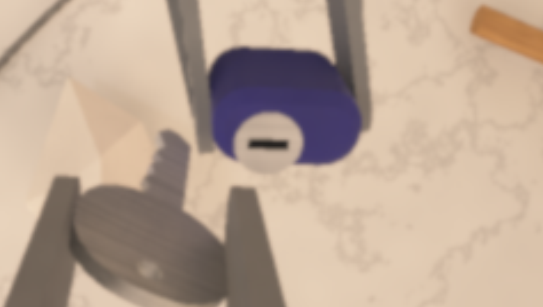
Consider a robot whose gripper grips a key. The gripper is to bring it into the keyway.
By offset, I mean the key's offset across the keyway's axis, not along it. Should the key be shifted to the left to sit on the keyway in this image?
No
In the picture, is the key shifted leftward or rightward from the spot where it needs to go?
It's shifted leftward.
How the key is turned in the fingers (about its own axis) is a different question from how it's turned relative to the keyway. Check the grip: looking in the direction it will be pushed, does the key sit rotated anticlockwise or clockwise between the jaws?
It sits rotated clockwise between the jaws.
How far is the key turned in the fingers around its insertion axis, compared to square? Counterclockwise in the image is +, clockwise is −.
-23°
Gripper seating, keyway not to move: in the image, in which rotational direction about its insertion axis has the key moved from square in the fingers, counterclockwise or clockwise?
Clockwise
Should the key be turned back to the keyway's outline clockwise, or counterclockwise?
counterclockwise
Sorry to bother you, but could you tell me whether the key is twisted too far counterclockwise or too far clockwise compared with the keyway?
Clockwise
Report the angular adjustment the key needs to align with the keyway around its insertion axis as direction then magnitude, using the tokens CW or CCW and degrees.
CCW 23
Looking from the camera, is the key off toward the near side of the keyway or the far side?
Near side
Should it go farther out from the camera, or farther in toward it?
Farther out from the camera, 6 mm.
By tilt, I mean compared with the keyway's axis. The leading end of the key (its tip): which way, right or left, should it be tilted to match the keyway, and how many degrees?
Left, 4°
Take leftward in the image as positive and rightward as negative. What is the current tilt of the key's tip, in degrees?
-4°
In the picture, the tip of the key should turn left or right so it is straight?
left
